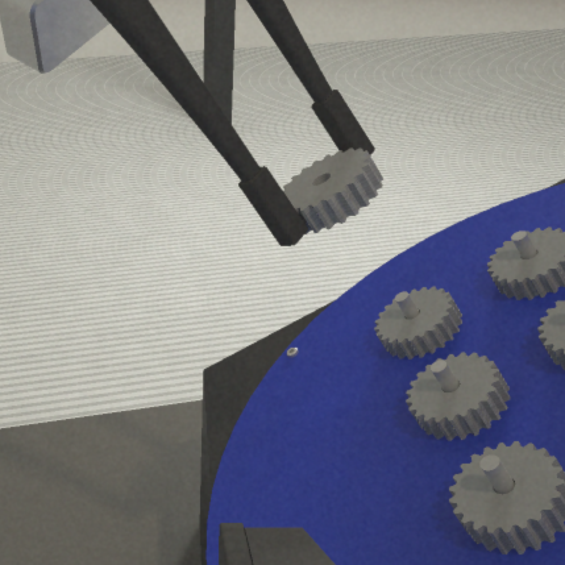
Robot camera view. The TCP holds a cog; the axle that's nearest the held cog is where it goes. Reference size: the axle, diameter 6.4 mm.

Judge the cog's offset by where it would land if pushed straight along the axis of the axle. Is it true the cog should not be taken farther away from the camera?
No
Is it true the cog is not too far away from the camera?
Yes
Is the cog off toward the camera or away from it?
toward
